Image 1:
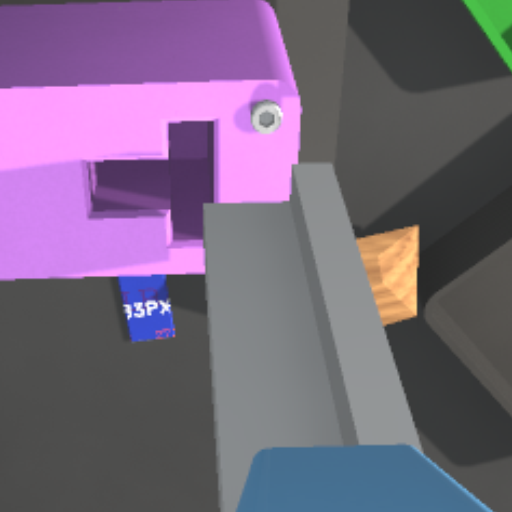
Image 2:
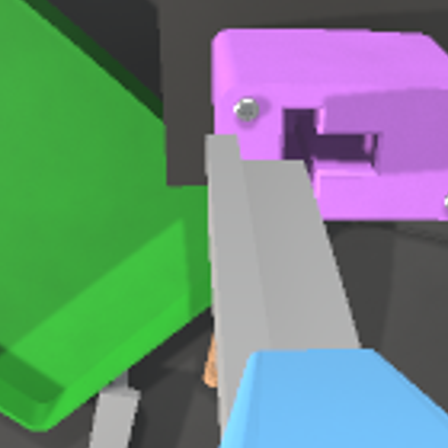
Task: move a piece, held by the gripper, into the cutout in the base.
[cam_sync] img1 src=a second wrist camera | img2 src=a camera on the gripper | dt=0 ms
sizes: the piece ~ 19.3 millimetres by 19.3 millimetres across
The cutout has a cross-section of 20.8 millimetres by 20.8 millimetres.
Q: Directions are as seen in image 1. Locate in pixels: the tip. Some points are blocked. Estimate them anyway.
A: (264, 224)

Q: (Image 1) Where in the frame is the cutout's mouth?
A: (151, 187)

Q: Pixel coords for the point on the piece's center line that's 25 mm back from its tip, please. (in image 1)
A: (279, 310)

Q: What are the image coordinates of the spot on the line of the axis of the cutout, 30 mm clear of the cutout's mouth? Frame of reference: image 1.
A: (149, 280)

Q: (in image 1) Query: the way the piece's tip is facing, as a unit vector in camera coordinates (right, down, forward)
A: [-0.02, -0.68, 0.73]

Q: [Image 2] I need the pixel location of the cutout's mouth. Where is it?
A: (331, 154)

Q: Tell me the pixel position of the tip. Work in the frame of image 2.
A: (255, 176)

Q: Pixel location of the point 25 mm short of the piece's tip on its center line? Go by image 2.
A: (267, 242)

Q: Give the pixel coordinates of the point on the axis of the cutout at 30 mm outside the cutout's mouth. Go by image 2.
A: (358, 224)

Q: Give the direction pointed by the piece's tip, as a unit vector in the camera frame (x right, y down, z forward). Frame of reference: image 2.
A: [-0.02, -0.68, 0.73]

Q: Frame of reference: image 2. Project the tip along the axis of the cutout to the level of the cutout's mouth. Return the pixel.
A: (250, 150)

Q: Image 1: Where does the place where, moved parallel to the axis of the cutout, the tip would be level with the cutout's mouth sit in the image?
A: (258, 188)

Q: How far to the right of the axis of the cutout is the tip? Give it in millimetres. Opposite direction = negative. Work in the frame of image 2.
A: -16.8

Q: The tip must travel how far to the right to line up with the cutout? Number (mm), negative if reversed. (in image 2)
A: 16.8

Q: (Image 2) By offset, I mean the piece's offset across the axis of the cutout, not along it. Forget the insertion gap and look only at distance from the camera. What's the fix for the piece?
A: Move it away from the camera.

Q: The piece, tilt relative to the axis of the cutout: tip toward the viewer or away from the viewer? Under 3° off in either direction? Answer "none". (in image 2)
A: none

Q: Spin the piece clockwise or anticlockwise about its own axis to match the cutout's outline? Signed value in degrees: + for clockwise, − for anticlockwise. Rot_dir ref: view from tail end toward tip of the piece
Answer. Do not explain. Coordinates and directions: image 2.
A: 0
